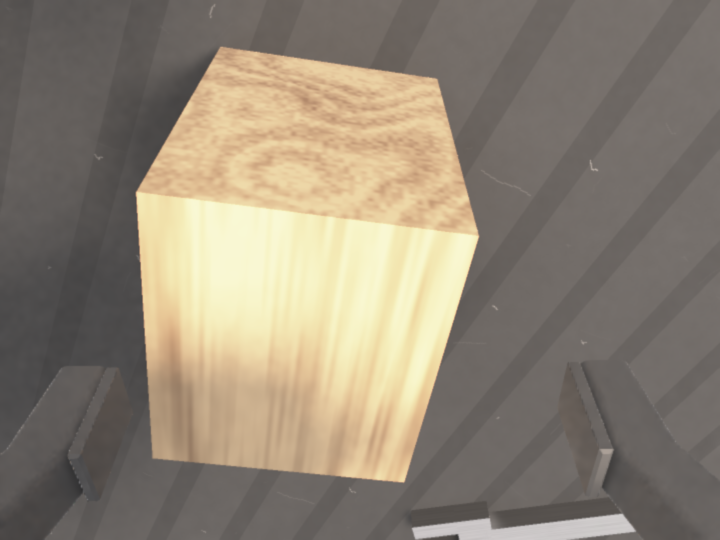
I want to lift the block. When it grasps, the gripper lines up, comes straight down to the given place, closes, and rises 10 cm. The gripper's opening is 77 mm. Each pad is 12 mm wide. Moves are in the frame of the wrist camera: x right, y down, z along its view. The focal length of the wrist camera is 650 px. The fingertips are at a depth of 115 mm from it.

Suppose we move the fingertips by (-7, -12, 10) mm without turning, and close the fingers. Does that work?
Yes.

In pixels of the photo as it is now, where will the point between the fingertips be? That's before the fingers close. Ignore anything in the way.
(308, 312)

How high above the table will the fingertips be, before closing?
61 mm

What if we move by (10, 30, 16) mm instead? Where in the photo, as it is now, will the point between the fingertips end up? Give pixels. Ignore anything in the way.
(395, 520)

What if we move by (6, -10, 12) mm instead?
(375, 324)
